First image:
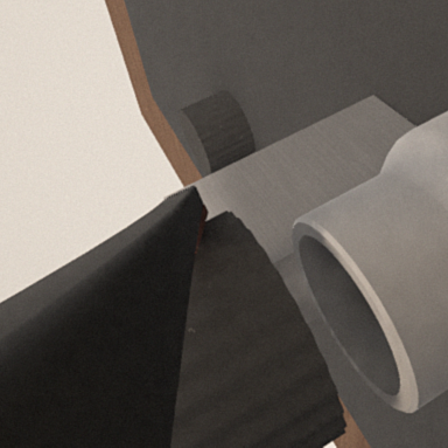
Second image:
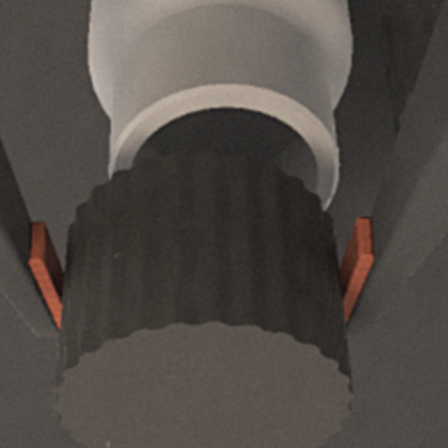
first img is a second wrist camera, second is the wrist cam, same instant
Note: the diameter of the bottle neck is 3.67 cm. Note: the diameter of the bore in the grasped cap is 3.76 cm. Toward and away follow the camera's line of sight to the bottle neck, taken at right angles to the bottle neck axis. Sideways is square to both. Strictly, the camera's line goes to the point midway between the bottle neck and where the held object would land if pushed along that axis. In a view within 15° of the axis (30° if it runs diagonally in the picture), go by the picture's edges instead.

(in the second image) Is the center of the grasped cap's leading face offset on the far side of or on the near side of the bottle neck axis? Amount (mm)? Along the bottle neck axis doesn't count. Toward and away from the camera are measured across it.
far side, 4.3 mm
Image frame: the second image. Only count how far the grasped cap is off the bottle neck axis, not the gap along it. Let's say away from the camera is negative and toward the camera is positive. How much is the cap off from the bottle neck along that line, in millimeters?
-4.3 mm
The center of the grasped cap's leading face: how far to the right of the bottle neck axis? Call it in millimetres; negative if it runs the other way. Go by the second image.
-3.8
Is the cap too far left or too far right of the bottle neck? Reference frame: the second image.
left
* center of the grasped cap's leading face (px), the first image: [278, 316]
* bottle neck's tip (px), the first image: [344, 312]
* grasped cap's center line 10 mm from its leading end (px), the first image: [229, 343]
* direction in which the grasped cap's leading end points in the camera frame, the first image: [0.88, -0.41, 0.23]
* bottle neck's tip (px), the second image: [223, 184]
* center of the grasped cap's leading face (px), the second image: [201, 252]
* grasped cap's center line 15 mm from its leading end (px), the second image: [202, 330]
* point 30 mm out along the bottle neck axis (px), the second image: [228, 336]
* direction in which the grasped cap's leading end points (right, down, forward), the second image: [-0.01, -0.87, 0.49]
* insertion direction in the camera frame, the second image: [-0.01, -0.87, 0.49]
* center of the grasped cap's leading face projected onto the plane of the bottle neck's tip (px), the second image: [200, 203]
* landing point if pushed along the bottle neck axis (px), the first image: [326, 288]
